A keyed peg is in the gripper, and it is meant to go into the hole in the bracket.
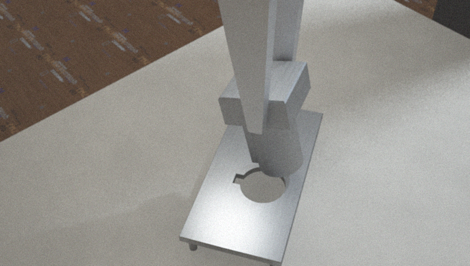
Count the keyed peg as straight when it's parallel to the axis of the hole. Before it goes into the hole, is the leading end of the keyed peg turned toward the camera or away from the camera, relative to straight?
toward

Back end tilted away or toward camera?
away

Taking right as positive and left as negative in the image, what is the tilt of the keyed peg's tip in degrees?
11°

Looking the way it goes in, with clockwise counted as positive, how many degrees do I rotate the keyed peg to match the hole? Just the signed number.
-4

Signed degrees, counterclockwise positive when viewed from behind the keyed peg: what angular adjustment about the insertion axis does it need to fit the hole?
+4

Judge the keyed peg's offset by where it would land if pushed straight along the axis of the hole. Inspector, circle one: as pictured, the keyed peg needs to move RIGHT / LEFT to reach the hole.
Left

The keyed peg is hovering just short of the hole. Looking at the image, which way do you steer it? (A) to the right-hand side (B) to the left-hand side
B

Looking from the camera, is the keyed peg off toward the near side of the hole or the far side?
Far side
